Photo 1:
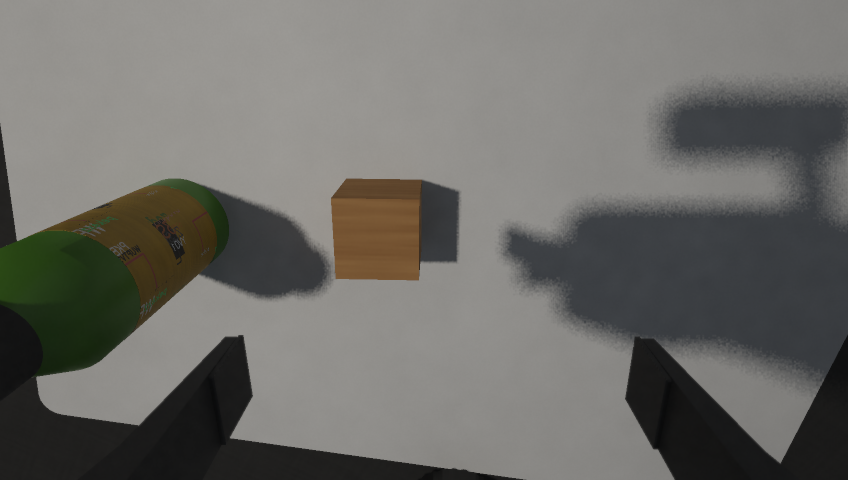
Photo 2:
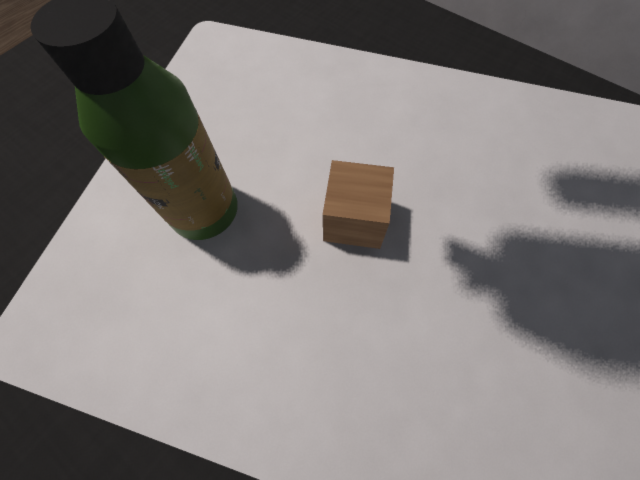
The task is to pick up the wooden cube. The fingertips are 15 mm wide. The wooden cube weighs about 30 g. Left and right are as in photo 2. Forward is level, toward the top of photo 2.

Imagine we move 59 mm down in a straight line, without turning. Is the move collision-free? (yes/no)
yes
